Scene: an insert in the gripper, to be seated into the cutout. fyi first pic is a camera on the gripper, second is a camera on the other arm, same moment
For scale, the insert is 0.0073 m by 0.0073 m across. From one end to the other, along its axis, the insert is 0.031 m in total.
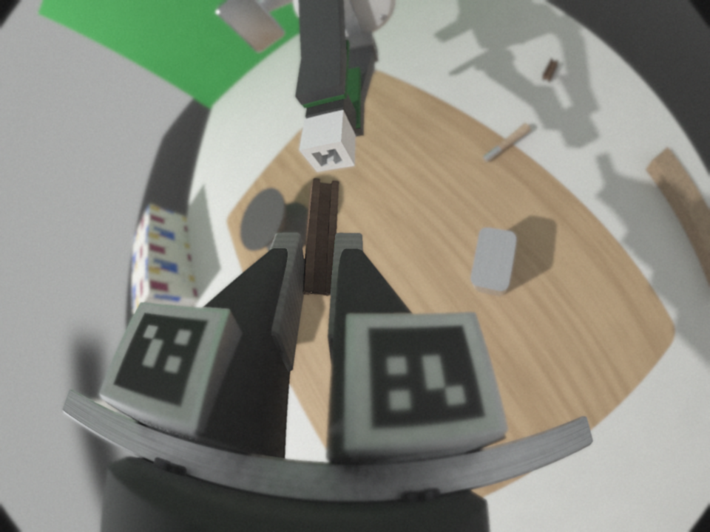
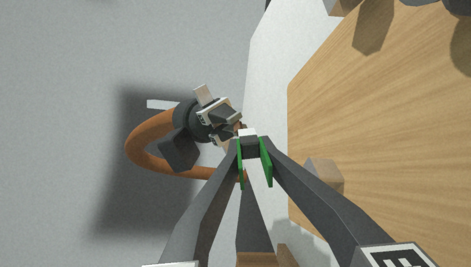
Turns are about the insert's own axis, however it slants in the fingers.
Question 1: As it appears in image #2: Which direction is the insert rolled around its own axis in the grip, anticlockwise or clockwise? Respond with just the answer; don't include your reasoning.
anticlockwise
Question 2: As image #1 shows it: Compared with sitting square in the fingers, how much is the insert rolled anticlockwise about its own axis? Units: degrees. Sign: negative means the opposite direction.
-13.9
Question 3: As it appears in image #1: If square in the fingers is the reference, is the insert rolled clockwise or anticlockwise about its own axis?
clockwise
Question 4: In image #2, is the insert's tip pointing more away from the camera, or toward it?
toward
